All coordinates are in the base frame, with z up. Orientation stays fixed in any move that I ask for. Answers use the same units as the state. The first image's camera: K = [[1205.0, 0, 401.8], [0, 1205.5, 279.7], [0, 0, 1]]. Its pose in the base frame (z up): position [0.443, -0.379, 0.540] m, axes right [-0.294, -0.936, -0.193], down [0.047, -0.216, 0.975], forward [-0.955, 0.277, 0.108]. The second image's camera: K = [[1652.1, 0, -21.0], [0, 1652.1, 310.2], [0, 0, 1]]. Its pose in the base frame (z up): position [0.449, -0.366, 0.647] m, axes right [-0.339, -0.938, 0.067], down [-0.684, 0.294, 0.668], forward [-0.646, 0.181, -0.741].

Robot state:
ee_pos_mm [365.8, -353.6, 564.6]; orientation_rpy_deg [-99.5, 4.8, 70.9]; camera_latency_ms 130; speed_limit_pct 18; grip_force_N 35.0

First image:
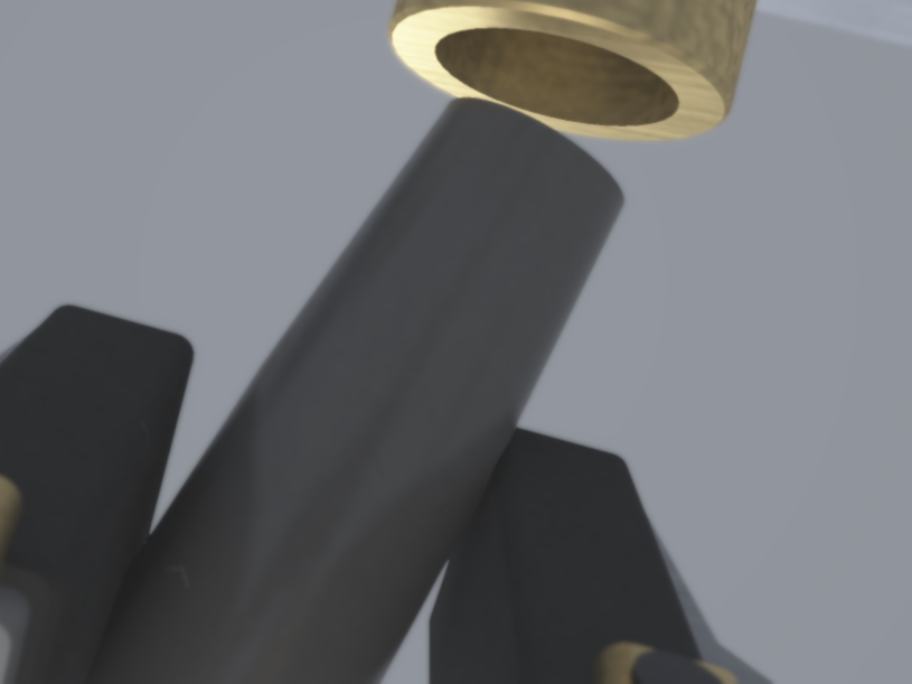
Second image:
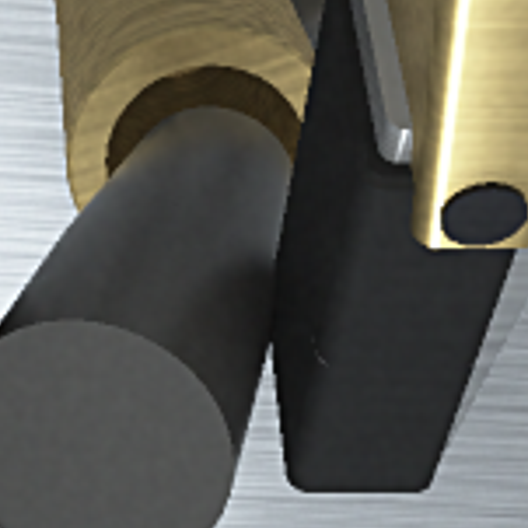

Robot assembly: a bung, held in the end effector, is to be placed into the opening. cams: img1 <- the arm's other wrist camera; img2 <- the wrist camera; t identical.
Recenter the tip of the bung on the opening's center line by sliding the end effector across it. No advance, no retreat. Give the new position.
[365.7, -353.6, 564.6]
